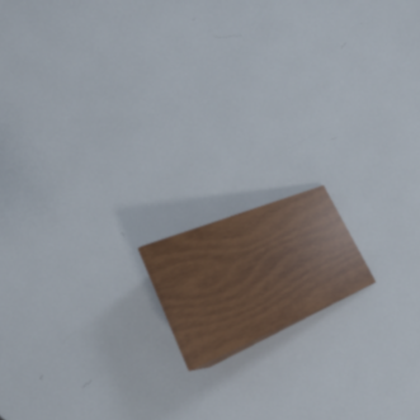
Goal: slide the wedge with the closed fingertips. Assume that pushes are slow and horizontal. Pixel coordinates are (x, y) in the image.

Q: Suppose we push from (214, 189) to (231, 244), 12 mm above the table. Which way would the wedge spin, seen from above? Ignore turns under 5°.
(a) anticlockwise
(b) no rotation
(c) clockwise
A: b
